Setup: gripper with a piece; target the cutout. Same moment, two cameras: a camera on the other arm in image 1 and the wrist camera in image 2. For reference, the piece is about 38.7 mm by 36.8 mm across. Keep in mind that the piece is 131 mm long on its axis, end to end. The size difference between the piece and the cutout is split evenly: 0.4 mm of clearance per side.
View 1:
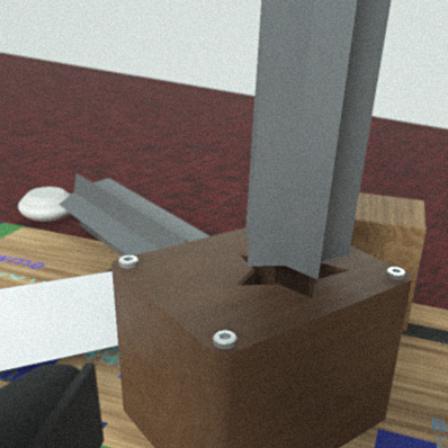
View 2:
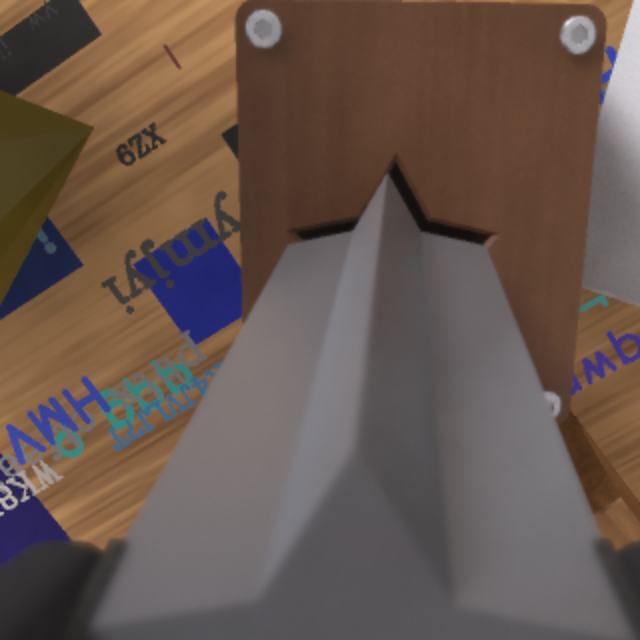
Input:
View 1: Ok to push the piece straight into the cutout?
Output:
Not yet. Shift the piece 1 mm left and 1 mm farther from the camera. Then slide it straight in.
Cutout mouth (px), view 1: (287, 268)
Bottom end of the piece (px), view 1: (292, 251)
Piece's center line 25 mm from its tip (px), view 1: (300, 185)
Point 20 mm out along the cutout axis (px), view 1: (291, 217)
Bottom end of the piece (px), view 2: (386, 276)
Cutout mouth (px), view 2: (393, 266)
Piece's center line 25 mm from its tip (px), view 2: (384, 310)
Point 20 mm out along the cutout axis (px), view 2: (396, 290)
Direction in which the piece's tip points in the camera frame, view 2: [0.04, -0.34, 0.94]
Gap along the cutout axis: 7 mm
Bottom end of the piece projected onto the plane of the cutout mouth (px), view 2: (385, 268)
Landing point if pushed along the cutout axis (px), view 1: (291, 270)
